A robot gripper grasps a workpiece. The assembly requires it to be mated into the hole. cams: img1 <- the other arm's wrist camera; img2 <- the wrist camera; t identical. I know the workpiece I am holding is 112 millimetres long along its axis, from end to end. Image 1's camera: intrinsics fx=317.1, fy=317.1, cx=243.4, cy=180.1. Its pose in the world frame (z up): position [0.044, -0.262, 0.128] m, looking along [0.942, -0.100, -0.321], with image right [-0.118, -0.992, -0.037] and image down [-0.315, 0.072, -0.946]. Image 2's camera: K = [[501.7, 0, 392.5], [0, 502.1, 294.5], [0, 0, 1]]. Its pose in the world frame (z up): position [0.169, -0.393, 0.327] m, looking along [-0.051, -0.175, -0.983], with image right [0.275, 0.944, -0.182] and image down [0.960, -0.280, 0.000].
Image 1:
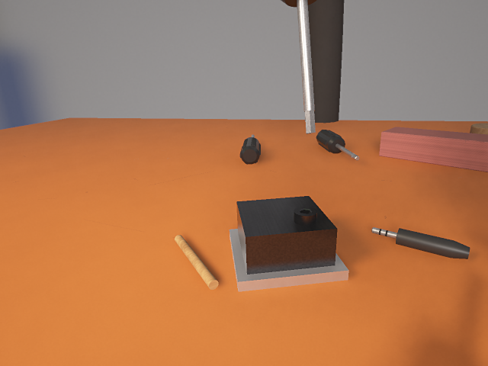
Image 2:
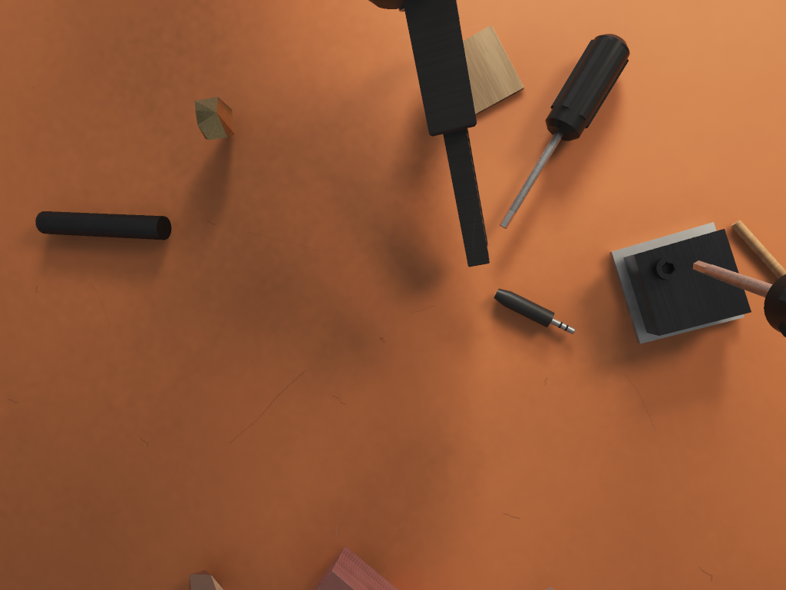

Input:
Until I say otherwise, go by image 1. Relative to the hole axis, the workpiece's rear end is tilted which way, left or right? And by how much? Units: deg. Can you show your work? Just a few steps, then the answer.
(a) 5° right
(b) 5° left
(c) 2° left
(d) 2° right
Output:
Tip at (310, 133)
50 mm back along its center line: (303, 18)
If it were straight, that would be at (314, 8)
The difference has a component of 11.6 px left
At about 2.45 px/mm, that's 11.6 / 2.45 = 4.7 mm
Its rear end leans asin(4.7 / 50) = 5° that way, so its tip points right
So: b

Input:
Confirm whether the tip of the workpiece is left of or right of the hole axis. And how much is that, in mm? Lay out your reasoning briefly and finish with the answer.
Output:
Tip at (310, 133), hole at (305, 211)
Gap along the axis ≈ 37.6 mm
Pushed straight in, it lands at (308, 210)
Its miss has a component of 2.9 px right
Scale that way ≈ 2.1 px/mm
Offset = 2.9 / 2.1 = 1.4 mm
So: 1.4 mm right

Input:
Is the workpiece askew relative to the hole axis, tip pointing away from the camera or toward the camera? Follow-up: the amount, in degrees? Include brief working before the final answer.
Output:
If it were straight, the workpiece would be seen about 79° from end-on
It's seen about 93° from end-on
Its rear end leans 93 - 79 = 14° away from the camera, so its tip points toward the camera
So: 14° toward

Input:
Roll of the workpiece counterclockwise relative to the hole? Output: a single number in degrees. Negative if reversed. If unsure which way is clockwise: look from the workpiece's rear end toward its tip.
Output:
-16

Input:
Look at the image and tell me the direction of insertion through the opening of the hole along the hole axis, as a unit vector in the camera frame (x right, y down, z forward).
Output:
[0.04, 0.95, 0.32]

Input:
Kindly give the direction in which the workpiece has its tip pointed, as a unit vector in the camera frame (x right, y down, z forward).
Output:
[0.08, 0.99, 0.08]

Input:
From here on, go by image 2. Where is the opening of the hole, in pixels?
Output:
(668, 268)

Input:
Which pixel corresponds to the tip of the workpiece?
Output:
(697, 265)

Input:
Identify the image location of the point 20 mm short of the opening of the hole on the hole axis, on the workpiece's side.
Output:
(685, 265)

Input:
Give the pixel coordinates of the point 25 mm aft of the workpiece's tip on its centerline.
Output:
(732, 278)

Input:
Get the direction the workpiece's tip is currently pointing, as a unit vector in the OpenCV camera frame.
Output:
[0.09, -0.23, 0.97]

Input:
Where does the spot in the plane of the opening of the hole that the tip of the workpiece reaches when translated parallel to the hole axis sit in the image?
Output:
(665, 270)
